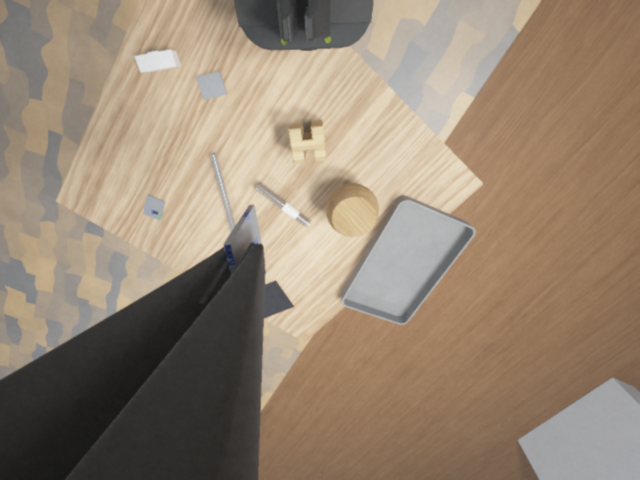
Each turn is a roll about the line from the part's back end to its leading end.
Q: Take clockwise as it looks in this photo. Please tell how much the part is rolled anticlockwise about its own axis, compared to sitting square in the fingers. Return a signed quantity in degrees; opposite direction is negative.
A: 5

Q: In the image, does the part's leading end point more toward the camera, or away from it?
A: away

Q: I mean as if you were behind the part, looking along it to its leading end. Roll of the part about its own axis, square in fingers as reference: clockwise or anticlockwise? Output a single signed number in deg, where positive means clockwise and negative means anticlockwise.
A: -5

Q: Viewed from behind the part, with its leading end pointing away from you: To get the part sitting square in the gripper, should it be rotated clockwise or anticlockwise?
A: clockwise

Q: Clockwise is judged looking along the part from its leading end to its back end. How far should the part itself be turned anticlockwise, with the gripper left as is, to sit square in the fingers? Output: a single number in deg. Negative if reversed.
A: 5
